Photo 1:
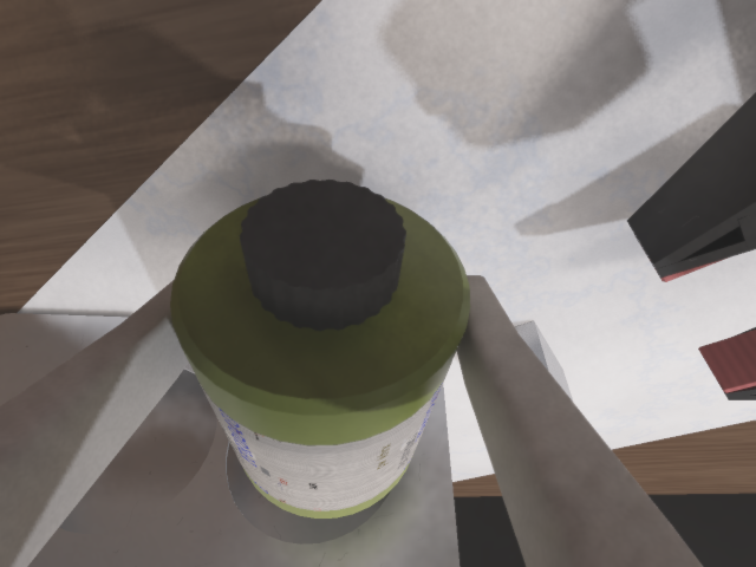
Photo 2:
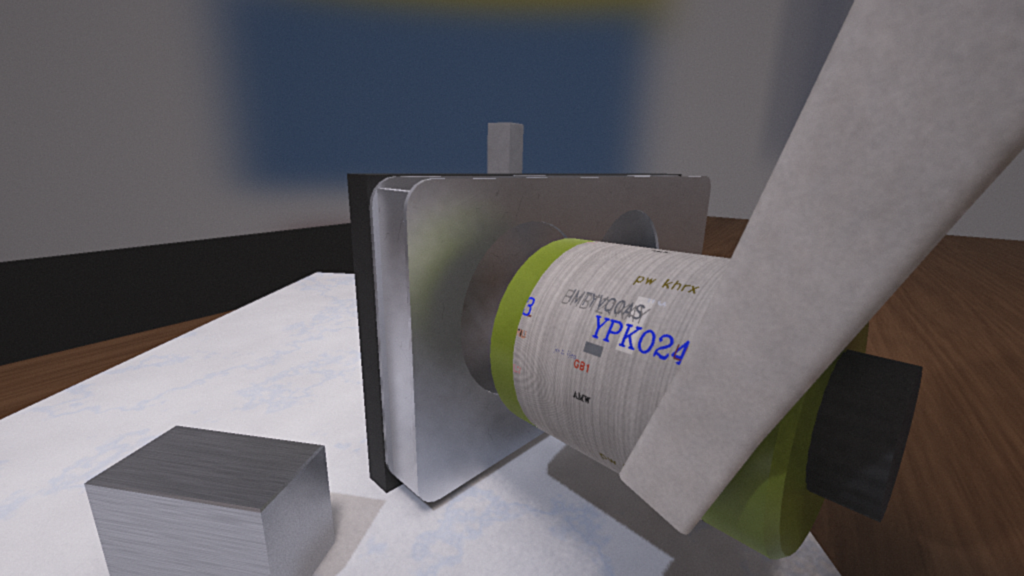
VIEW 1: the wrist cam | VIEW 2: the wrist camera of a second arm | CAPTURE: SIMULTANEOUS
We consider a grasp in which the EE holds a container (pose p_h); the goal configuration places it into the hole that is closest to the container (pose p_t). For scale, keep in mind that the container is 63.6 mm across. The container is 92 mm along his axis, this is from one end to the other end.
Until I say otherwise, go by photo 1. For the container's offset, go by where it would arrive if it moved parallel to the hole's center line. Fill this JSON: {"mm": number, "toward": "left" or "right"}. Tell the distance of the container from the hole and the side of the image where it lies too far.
{"mm": 7, "toward": "right"}

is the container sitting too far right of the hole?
yes

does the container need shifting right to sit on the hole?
no

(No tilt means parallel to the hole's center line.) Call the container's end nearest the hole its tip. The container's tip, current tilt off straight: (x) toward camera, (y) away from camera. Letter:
y

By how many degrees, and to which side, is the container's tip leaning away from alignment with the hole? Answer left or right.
3.0 degrees, left
